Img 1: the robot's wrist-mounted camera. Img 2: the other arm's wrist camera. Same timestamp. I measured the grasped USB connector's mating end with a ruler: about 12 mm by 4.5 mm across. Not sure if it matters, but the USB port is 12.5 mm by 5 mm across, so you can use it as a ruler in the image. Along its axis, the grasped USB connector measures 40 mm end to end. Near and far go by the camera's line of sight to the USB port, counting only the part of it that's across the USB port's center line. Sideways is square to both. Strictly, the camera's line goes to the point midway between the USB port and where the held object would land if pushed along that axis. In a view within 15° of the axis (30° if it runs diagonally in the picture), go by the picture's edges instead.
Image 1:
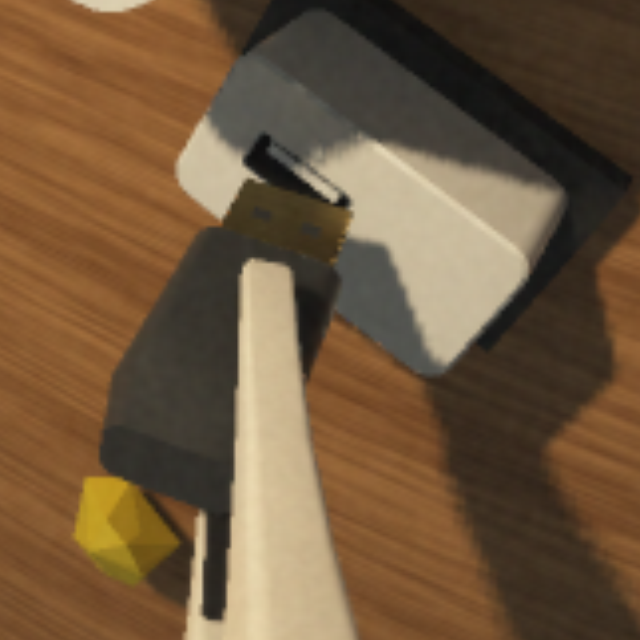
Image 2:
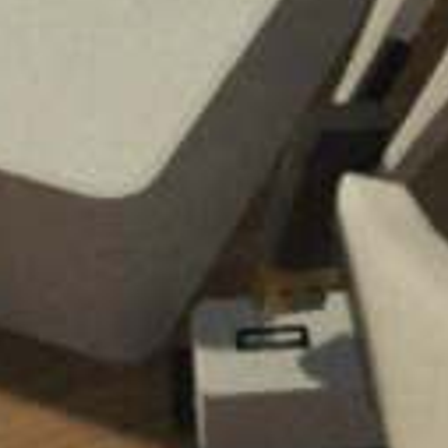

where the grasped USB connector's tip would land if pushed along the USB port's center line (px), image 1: (320, 185)
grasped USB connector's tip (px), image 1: (295, 210)

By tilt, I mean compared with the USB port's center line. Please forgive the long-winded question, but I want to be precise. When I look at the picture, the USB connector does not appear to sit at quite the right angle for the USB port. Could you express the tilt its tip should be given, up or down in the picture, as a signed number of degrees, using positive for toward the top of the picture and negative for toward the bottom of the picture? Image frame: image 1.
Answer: -11°

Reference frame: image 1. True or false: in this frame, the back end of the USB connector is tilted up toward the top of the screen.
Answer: False
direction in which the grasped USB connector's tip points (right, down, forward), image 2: [-0.21, 0.69, 0.69]
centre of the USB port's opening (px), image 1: (296, 181)

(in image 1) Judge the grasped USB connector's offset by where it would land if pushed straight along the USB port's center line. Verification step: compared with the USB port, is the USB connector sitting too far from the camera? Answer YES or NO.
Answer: NO

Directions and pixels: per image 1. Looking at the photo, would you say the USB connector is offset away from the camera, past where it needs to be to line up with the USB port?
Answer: No

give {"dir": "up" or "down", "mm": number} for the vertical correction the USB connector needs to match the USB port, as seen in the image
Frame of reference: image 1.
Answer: {"dir": "up", "mm": 2.2}
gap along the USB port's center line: 6.4 mm
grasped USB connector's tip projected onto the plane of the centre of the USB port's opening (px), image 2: (285, 330)
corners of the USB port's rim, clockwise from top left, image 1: (262, 131), (351, 200), (330, 230), (243, 162)
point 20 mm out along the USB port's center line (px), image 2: (276, 255)
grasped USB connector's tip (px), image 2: (287, 305)
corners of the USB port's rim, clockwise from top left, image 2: (234, 329), (306, 325), (310, 347), (237, 351)

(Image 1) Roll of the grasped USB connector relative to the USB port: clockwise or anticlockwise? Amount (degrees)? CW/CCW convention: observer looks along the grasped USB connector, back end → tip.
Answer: anticlockwise, 15°

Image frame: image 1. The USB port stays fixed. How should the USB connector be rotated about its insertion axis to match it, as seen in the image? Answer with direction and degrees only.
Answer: clockwise 15 degrees
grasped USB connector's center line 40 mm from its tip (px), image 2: (352, 116)
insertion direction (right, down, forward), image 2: [-0.01, 0.67, 0.74]

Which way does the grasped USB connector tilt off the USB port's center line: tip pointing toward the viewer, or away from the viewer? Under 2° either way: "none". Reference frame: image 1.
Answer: away

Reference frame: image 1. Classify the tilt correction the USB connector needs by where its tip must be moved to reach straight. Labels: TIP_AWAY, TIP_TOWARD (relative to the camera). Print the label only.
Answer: TIP_TOWARD
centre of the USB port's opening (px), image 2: (272, 338)
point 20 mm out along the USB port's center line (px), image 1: (208, 263)

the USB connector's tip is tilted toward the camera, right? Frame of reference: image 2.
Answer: yes
